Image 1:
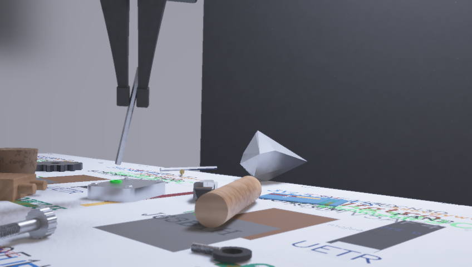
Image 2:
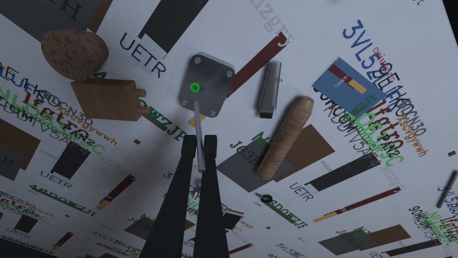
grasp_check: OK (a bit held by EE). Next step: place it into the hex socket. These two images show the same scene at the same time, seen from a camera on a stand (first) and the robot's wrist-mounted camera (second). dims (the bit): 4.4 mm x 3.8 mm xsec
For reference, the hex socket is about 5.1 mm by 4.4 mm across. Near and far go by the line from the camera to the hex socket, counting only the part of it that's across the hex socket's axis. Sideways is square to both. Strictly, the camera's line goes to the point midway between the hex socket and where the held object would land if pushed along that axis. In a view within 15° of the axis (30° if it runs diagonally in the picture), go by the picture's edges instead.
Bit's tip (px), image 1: (117, 164)
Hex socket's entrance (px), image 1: (115, 180)
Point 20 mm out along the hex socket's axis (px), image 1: (116, 153)
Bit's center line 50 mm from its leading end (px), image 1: (132, 98)
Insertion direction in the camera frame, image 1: [-0.02, 1.00, 0.02]
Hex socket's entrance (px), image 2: (194, 87)
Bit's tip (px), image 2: (196, 102)
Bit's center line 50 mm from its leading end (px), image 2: (199, 143)
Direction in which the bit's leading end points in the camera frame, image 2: [-0.16, -0.65, 0.74]
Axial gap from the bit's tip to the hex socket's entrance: 12.8 mm
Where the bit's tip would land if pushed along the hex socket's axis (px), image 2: (198, 96)
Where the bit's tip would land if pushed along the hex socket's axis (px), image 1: (117, 181)

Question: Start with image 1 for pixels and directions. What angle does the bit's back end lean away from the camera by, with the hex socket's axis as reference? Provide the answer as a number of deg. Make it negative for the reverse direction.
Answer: -8

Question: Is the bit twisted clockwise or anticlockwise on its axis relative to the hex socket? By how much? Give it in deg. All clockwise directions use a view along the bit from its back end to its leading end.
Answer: Can't tell exactly from this view: probably between 12 degrees clockwise and 37 degrees anticlockwise. A closer look or another angle would help.

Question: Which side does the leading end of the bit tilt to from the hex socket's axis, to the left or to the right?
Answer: Left

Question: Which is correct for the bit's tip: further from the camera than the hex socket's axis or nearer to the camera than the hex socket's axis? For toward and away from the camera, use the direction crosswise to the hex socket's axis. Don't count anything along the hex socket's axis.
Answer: Nearer

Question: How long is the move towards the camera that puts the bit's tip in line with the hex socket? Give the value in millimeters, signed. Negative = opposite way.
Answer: -8.6

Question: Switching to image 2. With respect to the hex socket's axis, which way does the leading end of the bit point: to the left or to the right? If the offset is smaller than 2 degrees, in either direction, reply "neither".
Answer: Left
